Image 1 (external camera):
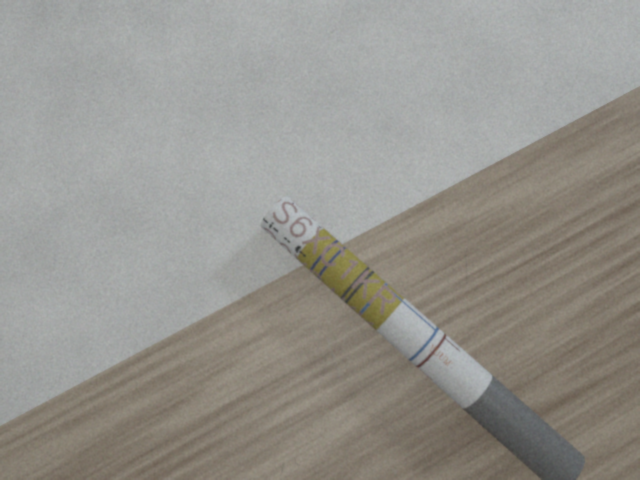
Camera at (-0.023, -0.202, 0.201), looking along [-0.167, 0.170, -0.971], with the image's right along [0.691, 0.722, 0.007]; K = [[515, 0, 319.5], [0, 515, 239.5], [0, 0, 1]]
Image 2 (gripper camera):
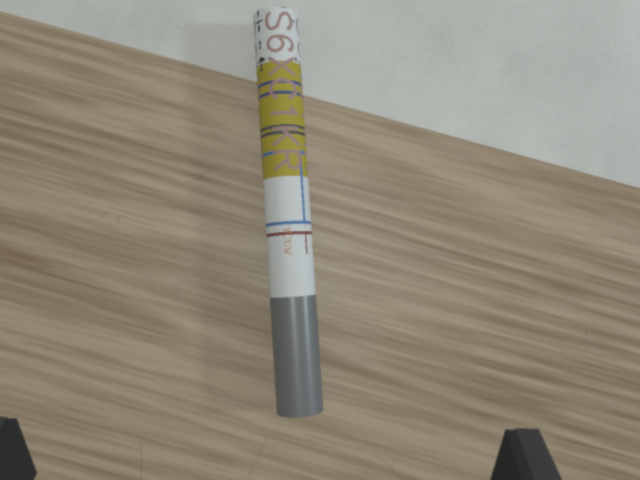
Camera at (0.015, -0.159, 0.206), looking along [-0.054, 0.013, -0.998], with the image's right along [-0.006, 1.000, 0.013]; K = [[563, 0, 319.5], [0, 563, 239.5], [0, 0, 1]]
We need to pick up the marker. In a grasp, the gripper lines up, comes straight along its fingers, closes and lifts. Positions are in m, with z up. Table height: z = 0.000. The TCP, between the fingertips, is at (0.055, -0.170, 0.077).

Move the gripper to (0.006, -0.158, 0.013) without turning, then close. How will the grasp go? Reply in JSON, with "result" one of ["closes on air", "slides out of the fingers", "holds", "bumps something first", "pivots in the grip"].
{"result": "holds"}

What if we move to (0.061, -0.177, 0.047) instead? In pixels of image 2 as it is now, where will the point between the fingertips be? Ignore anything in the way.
(246, 435)

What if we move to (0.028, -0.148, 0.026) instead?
(346, 311)

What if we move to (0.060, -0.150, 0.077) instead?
(351, 471)
